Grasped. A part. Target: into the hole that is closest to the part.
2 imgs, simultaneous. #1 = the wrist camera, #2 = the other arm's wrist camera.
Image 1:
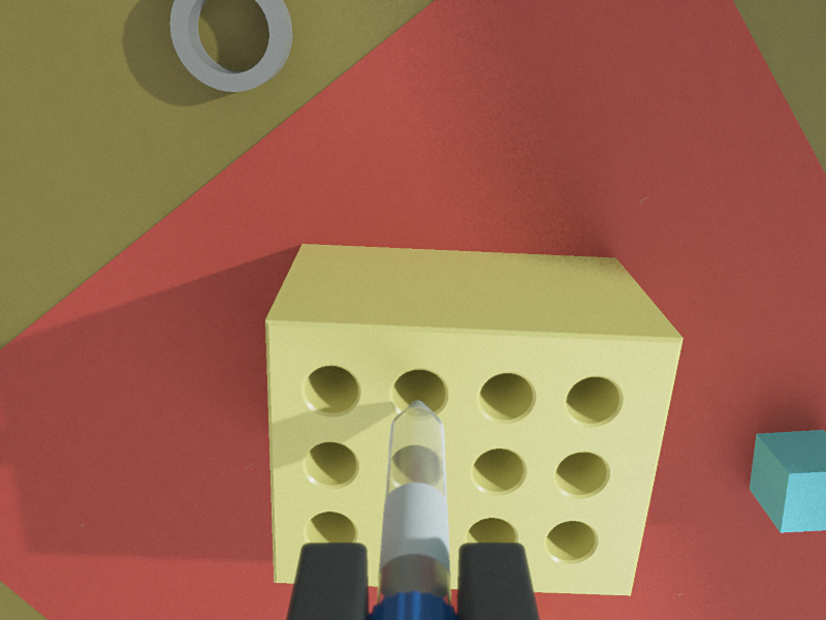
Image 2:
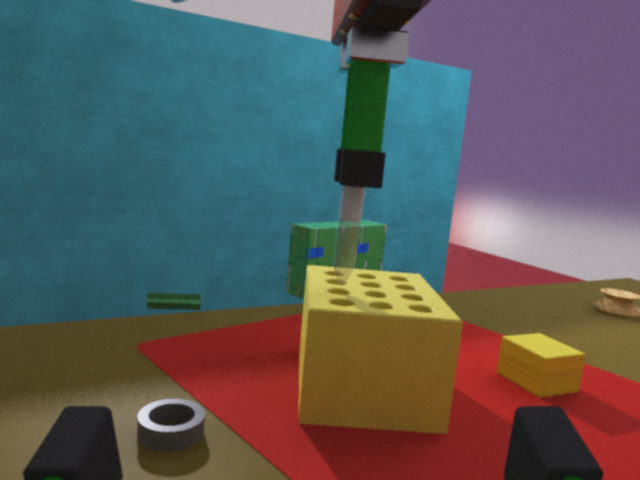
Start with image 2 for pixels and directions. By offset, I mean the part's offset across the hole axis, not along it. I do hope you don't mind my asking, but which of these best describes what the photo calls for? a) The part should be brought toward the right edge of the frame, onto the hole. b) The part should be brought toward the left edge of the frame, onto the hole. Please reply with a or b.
b
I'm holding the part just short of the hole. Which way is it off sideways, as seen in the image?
Right.
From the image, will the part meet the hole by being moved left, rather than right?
Yes
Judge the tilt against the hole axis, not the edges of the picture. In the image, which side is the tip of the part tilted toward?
Left
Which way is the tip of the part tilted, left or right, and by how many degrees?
Left, 1.8 degrees
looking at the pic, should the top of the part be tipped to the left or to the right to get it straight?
left
